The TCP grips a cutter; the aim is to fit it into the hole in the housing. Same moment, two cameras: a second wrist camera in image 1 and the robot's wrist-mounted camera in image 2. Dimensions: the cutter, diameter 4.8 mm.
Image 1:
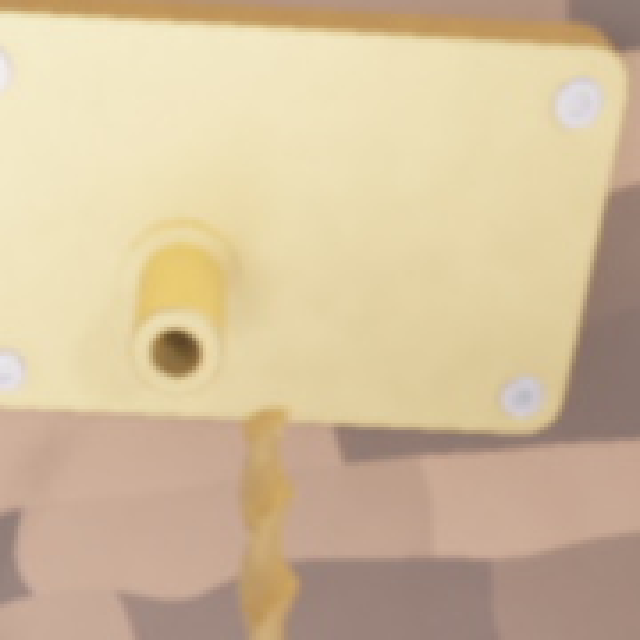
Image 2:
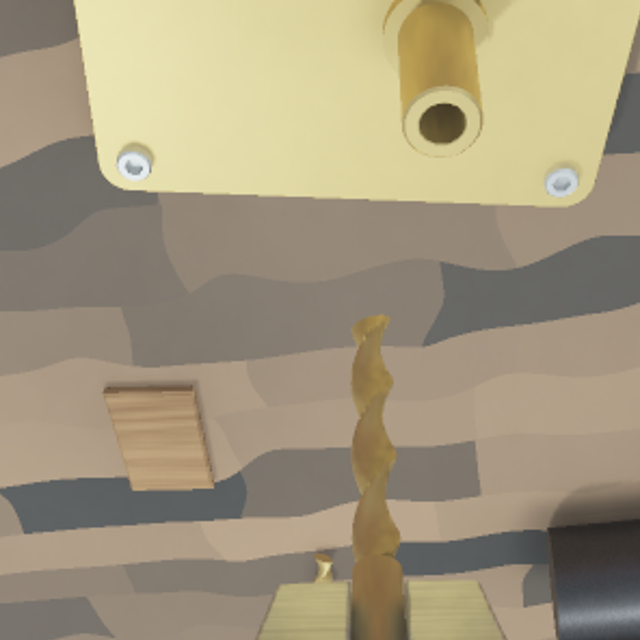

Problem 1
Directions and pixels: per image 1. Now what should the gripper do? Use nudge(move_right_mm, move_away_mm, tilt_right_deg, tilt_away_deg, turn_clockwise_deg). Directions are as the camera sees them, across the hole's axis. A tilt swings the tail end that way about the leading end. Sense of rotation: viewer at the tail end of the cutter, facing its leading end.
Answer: nudge(-9.2, 7.2, 0, -8, 0)
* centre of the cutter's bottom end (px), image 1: [265, 418]
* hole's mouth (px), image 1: [176, 353]
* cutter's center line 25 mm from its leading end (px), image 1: [268, 603]
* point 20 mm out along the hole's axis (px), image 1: [168, 441]
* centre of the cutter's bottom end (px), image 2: [370, 324]
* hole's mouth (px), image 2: [442, 124]
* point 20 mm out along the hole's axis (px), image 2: [451, 230]
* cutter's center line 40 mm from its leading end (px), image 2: [377, 576]
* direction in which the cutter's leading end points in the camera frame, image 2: [-0.01, -0.75, 0.67]
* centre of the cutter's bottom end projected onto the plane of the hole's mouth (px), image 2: [367, 170]
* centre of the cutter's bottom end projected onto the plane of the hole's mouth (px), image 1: [263, 293]

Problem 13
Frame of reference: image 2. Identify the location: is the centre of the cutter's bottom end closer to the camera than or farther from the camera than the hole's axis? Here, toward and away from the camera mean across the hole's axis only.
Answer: farther

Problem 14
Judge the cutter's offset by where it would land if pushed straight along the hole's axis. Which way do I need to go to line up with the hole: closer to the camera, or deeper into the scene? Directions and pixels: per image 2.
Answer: Closer to the camera.
